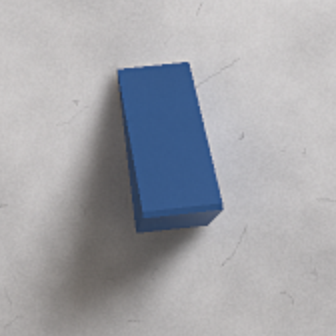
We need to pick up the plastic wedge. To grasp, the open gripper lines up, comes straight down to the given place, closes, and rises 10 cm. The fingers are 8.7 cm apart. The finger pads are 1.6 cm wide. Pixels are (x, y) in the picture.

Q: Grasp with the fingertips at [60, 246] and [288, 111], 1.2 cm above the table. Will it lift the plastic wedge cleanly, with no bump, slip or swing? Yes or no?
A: Yes
